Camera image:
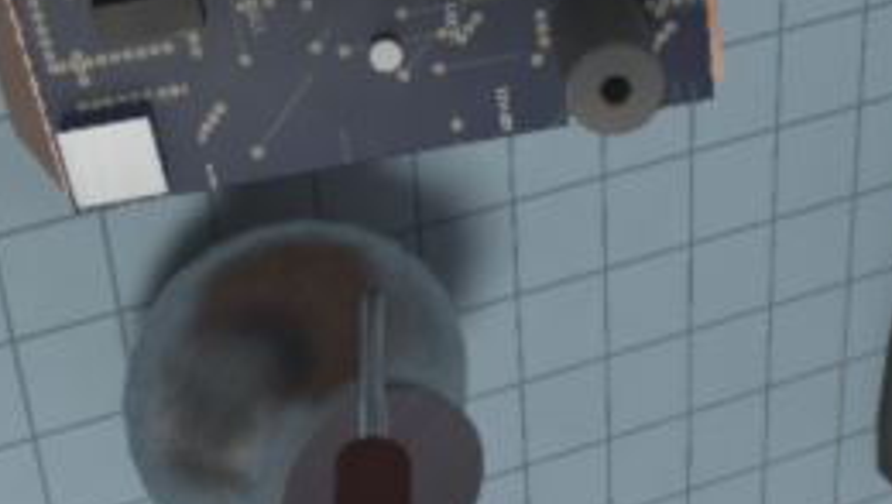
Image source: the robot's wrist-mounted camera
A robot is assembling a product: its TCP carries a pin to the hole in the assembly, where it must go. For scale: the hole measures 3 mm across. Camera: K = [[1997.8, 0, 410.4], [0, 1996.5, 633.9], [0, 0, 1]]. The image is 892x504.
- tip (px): [373, 283]
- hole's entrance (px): [616, 91]
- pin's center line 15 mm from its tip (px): [373, 400]
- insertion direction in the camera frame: [-0.05, -0.63, 0.78]
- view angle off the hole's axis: 25°
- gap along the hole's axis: 0.0386 m
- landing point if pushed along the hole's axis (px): [359, 90]

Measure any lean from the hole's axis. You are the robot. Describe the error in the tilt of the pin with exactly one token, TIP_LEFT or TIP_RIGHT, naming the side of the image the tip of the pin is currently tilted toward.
TIP_RIGHT

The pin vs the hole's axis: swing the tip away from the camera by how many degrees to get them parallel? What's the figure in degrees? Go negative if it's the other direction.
8

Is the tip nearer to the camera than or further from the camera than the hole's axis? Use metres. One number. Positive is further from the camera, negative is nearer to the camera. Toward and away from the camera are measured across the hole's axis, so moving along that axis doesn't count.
-0.0057

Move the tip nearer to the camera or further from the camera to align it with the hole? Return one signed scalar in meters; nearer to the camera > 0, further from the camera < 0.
-0.0057
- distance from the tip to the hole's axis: 0.0255 m
